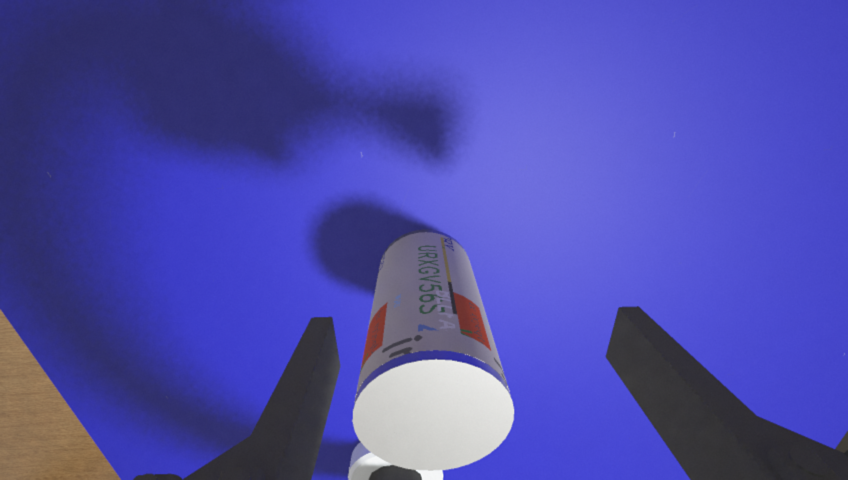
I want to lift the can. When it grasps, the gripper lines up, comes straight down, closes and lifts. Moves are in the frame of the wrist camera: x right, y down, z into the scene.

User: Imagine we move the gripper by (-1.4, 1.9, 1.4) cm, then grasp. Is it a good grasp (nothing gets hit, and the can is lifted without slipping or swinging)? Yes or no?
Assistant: No

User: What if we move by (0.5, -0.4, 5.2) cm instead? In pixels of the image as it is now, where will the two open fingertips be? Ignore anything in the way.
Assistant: (376, 300) and (559, 294)

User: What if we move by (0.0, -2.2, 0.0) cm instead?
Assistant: (336, 269) and (611, 260)

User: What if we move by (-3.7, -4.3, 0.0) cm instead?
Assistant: (212, 200) and (488, 192)
